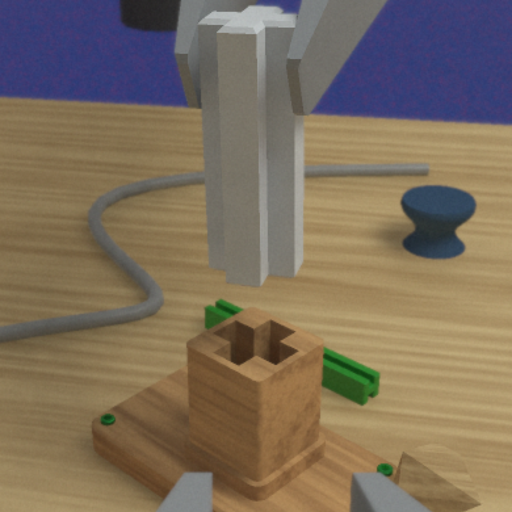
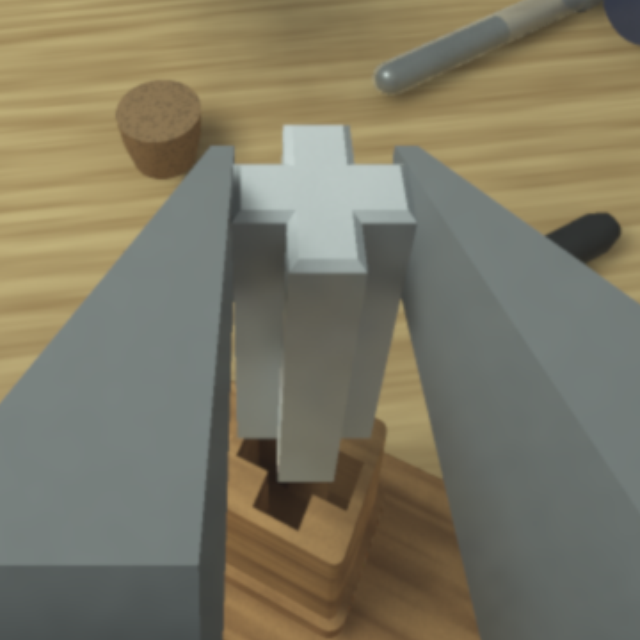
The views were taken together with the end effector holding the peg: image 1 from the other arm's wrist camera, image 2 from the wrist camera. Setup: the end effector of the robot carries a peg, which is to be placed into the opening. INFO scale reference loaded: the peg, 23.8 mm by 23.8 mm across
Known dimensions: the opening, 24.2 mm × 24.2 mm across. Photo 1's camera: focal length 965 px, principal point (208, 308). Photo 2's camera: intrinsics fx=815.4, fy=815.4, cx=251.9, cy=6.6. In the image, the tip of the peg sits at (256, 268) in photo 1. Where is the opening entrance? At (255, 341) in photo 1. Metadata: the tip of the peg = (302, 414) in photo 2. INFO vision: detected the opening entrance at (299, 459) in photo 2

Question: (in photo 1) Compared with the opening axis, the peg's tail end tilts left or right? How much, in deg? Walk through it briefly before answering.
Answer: Tip at (256, 268)
50 mm back along its center line: (252, 87)
If it were straight, that would be at (257, 88)
The difference has a component of 5.0 px left
At about 4.07 px/mm, that's 5.0 / 4.07 = 1.2 mm
Its tail end leans asin(1.2 / 50) = 1° that way, so its tip points right
=> 1° left

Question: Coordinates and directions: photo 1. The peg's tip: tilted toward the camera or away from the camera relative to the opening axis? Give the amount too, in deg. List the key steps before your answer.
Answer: Tip at (256, 268)
50 mm back along its center line: (252, 87)
If it were straight, that would be at (257, 88)
The difference has a component of 1.2 px away from the camera
At about 1.27 px/mm, that's 1.2 / 1.27 = 0.9 mm
Its tail end leans asin(0.9 / 50) = 1° that way, so its tip points toward the camera
=> 1° toward

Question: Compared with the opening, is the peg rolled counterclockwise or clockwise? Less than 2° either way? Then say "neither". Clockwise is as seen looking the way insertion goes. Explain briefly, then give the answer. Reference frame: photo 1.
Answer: Across its tip, its midline runs from (218, 264) to (294, 272)
Matched to the opening, that would run from (227, 257) to (286, 280)
So it's rolled about 26° counterclockwise
=> counterclockwise
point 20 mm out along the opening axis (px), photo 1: (255, 280)
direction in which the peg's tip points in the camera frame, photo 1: [0.04, 0.87, 0.49]
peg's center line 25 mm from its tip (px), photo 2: (308, 346)
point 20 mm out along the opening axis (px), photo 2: (300, 414)
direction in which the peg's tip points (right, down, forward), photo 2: [0.00, 0.77, 0.64]
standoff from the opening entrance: 22.9 mm
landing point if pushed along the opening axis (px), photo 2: (301, 465)
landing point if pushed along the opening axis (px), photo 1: (255, 339)
